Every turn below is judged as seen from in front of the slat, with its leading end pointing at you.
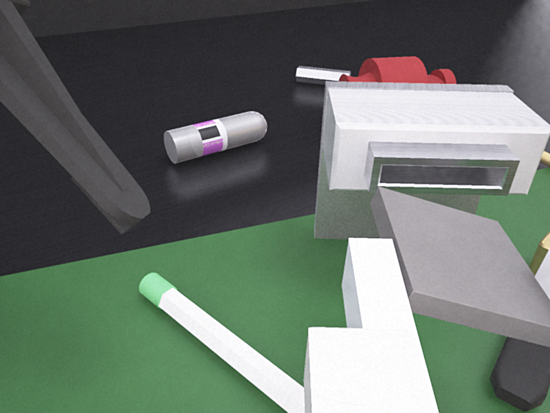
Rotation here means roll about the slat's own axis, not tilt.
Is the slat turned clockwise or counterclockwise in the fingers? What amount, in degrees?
17 degrees counterclockwise
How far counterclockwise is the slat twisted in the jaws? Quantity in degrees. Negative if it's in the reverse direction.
17
